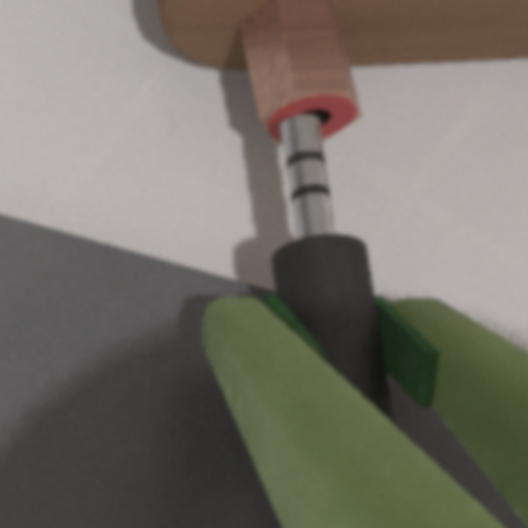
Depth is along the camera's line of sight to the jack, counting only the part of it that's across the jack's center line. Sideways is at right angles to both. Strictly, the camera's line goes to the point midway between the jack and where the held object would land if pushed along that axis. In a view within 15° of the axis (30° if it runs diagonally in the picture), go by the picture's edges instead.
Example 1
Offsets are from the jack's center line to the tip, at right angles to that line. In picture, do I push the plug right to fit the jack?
Yes

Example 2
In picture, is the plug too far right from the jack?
No

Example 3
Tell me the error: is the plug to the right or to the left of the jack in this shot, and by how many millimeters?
To the left, 1 millimeter

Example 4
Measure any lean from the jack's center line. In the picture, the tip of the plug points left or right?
right

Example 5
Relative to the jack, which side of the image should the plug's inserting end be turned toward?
Left

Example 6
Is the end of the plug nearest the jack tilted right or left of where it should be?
right

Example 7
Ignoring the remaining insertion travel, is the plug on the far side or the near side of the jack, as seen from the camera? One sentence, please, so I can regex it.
It is on the near side.
